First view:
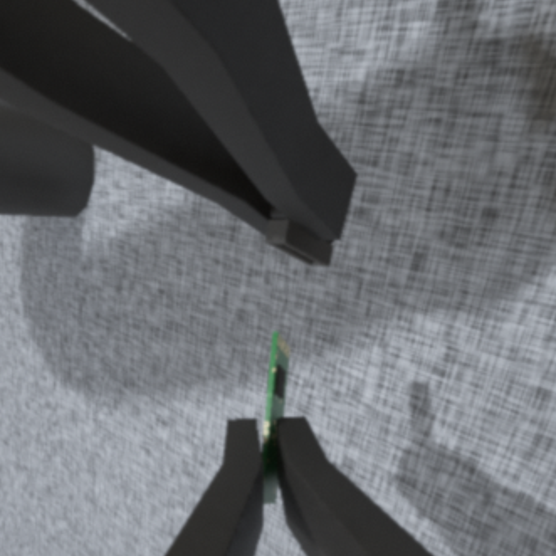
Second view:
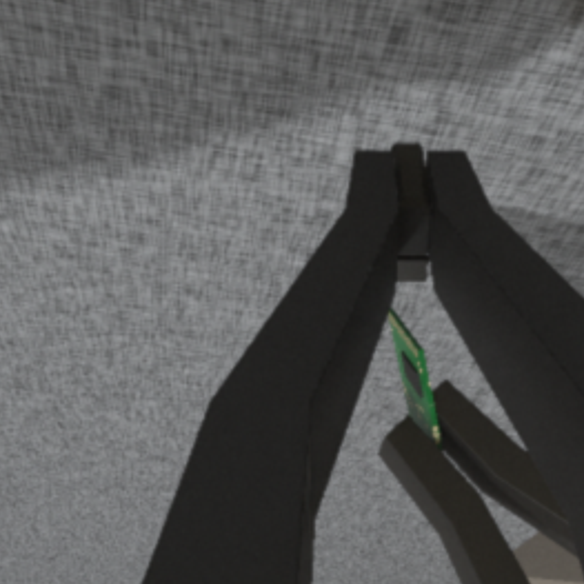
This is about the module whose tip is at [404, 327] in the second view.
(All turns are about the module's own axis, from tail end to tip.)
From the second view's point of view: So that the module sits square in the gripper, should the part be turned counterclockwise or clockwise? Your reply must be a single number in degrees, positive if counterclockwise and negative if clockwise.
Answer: 17
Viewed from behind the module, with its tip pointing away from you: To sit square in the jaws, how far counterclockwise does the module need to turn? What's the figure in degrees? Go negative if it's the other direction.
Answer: -17
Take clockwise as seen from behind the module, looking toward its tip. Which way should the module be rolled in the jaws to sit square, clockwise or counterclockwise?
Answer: Clockwise
